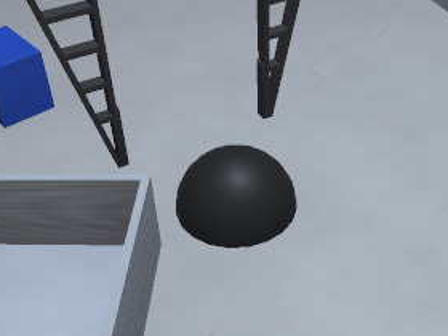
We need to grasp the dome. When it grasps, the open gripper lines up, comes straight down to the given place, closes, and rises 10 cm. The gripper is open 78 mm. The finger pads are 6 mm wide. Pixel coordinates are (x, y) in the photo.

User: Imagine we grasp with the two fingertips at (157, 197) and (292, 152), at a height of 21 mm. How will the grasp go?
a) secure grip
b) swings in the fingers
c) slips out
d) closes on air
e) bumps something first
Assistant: c
